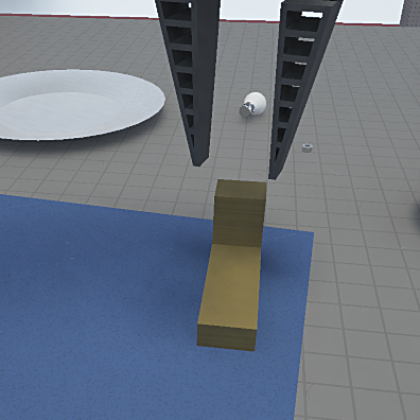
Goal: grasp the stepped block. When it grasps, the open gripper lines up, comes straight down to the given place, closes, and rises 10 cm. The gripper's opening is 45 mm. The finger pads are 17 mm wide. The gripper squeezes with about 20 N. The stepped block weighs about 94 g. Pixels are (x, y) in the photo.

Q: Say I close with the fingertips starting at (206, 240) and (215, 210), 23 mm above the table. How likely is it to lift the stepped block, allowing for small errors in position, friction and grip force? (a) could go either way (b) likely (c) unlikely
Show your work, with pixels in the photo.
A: Way in: clear.
The fingers overlap it by 32 mm from their tips.
Width at the pads: 26 mm
Once gripped, the pads press on it head-on.
Weight: about 94 g
Center of mass: (235, 257), 34 mm horizontally from the middle of where it's gripped
The pads can hold that.
Answer: b
